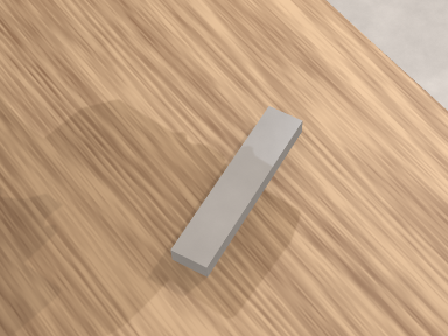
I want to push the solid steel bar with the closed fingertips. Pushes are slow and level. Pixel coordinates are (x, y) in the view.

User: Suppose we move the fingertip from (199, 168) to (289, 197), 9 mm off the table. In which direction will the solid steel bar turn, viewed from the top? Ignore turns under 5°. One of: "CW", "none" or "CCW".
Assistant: CW
